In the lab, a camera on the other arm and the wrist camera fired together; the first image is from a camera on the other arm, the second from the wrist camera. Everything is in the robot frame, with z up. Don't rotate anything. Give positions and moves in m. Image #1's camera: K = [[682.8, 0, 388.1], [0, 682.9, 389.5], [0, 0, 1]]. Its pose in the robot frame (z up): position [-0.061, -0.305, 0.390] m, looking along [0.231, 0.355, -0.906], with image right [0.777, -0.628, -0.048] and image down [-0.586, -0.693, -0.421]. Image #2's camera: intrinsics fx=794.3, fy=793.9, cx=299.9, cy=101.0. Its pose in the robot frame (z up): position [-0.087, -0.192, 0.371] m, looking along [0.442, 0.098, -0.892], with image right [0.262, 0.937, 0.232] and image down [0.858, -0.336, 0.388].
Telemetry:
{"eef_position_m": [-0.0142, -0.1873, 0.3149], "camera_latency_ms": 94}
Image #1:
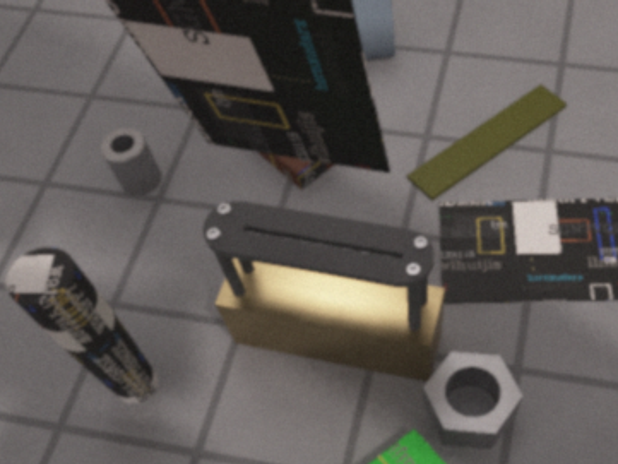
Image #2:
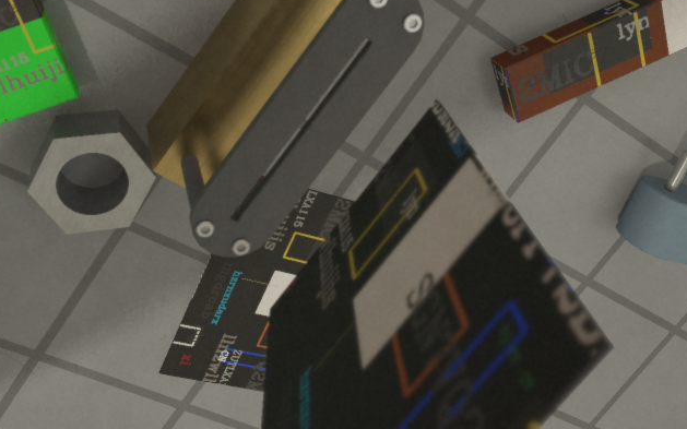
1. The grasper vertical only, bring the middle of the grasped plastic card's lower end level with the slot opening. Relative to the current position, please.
[0.0000, 0.0000, -0.0377]
